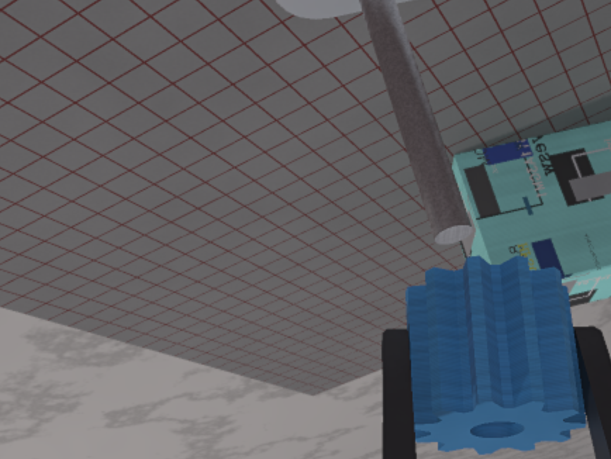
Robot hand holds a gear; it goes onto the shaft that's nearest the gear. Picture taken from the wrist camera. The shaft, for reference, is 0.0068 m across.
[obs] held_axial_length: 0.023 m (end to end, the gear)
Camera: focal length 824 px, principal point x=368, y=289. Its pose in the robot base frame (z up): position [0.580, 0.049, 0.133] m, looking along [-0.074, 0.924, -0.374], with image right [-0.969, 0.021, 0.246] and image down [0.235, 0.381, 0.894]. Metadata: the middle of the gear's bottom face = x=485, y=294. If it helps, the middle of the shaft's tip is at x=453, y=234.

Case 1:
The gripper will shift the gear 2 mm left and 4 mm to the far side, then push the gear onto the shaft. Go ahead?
No. Swing the gear's tail end 12° right and 8° to the far side, pivoting on its leading end. Then make that move, and guide it straight on.
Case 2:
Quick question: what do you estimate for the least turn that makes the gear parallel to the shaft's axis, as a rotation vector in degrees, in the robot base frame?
[-5, -13, 0]
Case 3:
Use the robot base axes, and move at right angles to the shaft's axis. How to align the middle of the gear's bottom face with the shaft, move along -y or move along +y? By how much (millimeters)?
+y, 5 mm
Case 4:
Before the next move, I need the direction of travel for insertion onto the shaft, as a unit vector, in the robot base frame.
[0.00, 0.00, -1.00]
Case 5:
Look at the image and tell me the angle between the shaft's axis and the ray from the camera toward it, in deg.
66°
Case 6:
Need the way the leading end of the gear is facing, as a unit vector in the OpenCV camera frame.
[-0.01, -0.89, 0.46]
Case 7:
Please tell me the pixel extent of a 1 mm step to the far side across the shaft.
2.4
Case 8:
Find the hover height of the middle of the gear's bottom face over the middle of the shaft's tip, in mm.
14 mm
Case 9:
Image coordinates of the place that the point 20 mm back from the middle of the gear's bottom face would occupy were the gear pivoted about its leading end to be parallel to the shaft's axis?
x=524, y=412
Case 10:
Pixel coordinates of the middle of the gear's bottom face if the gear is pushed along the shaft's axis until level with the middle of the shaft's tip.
x=461, y=221
